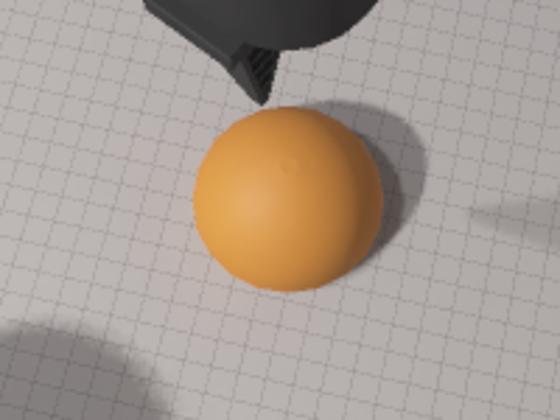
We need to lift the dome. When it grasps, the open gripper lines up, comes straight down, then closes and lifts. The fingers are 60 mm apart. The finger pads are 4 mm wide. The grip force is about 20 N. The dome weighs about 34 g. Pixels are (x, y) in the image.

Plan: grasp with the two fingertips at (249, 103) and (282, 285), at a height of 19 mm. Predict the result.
It slips out of the fingers as they lift.
